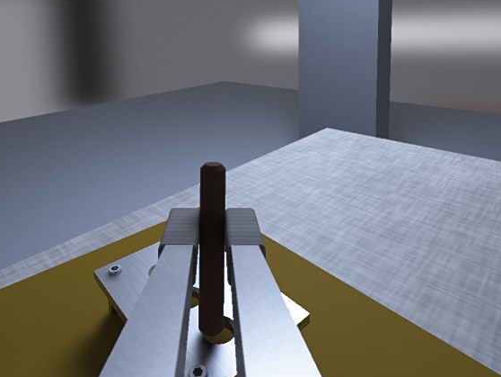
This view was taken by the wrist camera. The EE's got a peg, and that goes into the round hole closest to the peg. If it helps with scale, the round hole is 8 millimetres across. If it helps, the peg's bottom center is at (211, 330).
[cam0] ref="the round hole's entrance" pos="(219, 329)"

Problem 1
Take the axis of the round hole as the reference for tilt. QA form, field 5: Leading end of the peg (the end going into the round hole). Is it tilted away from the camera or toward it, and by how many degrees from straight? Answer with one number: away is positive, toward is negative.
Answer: -7°

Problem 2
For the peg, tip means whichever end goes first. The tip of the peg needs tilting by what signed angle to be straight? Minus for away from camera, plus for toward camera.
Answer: -7°

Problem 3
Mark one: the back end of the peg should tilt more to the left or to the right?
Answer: left

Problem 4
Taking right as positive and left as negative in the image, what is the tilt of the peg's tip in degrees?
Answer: -3°
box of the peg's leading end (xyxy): [202, 324, 219, 336]
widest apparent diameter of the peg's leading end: 17 px
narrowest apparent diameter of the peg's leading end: 12 px
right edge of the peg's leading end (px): (219, 330)

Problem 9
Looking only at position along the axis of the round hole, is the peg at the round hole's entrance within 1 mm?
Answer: yes
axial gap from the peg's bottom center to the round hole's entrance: 0.5 mm
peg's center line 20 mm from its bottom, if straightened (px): (208, 263)
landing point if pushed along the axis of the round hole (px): (211, 331)
